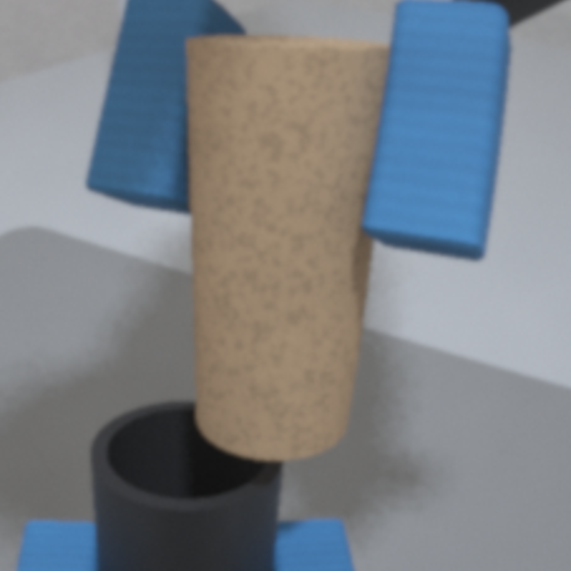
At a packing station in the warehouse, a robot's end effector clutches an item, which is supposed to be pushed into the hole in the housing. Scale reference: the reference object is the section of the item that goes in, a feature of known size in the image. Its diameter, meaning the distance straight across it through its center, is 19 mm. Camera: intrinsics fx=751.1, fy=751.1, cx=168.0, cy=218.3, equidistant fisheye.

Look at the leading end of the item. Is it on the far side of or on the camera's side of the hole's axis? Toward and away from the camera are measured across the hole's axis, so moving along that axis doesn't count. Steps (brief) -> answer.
Tip at x=272, y=417, hole at x=187, y=449
Gap along the axis ≈ 6.1 mm
Pushed straight in, it lands at x=268, y=459
Its miss has a component of 7.3 px towards the camera
Scale that way ≈ 4.7 px/mm
Offset = 7.3 / 4.7 = 1.6 mm
So: camera's side

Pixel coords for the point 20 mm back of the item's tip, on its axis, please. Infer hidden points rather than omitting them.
x=281, y=253

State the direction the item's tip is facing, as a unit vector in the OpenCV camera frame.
[0.00, 0.96, 0.29]

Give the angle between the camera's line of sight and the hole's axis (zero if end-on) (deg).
55

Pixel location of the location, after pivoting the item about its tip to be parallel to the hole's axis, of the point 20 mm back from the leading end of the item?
x=281, y=253
